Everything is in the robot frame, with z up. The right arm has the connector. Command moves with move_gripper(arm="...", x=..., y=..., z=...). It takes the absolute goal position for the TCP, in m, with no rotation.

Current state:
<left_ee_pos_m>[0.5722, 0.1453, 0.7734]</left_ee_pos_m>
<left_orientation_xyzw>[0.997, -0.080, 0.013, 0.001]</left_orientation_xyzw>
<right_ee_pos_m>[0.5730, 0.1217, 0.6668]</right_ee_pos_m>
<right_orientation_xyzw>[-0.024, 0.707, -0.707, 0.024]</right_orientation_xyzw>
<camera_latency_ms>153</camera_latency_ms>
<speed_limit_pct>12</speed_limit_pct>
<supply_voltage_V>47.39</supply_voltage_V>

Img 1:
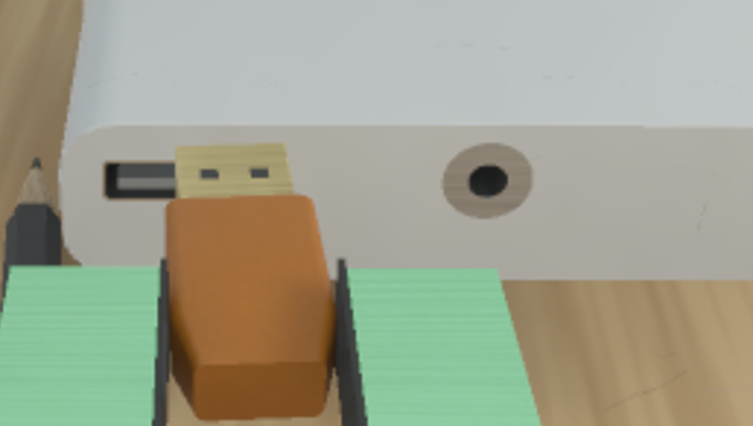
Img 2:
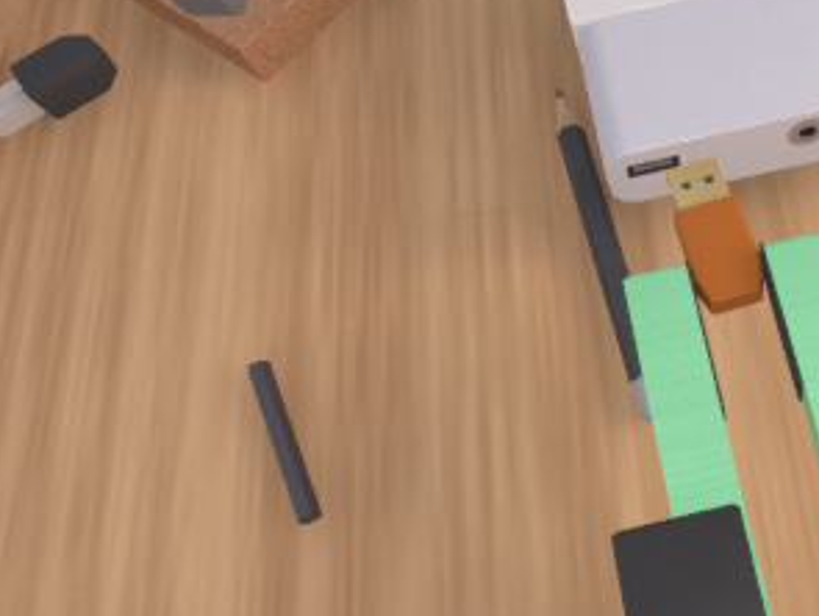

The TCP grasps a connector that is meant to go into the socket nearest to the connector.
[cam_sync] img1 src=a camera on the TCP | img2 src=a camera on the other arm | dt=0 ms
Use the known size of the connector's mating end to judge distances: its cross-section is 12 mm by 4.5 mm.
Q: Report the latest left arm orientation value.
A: [0.997, -0.080, 0.013, 0.001]
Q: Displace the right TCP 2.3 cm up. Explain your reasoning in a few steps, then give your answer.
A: Now at [0.5730, 0.1217, 0.6668]
Move by [0.0000, 0.0000, 0.0230]
x: 0.5730 + 0.0000 = 0.5730
y: 0.1217 + 0.0000 = 0.1217
z: 0.6668 + 0.0230 = 0.6898
Answer: move_gripper(arm="right", x=0.5730, y=0.1217, z=0.6898)
